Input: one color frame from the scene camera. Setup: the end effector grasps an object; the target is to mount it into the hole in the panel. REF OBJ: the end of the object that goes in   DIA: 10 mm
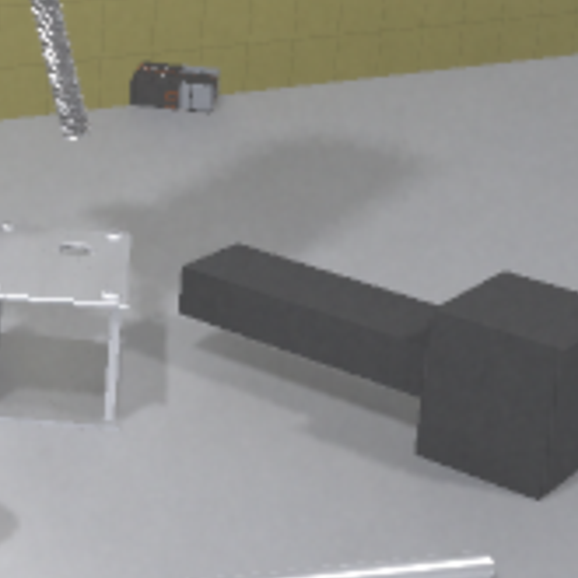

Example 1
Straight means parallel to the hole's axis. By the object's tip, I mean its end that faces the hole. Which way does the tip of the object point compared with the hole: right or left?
Right
